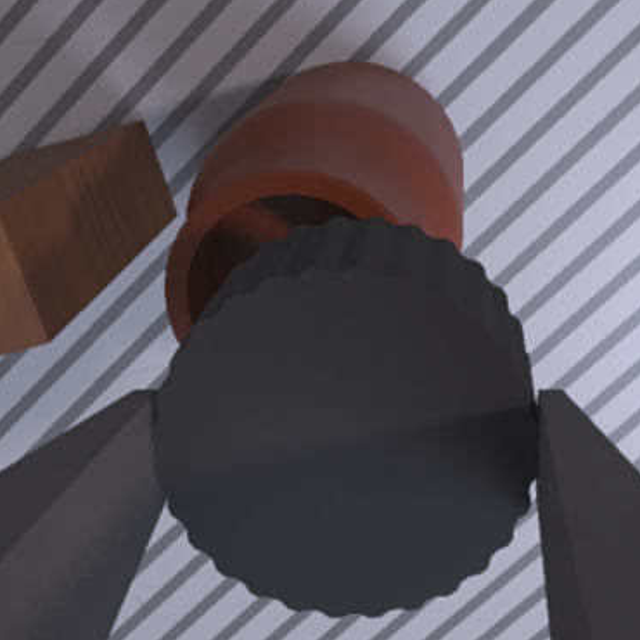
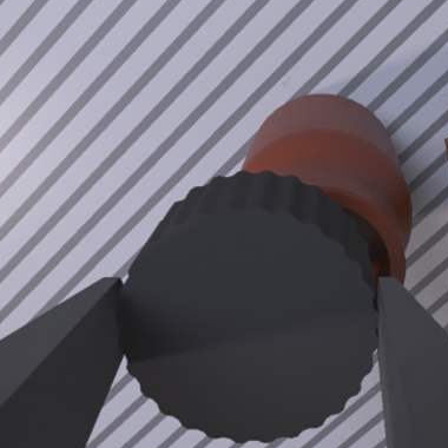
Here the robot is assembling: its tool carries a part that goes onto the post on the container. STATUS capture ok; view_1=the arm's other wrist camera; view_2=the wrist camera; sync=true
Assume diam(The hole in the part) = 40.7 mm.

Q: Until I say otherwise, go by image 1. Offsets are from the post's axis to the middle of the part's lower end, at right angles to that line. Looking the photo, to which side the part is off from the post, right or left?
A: Right

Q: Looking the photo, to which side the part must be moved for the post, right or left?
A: Left

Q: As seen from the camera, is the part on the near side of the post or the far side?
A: far

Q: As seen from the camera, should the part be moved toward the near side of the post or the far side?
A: near
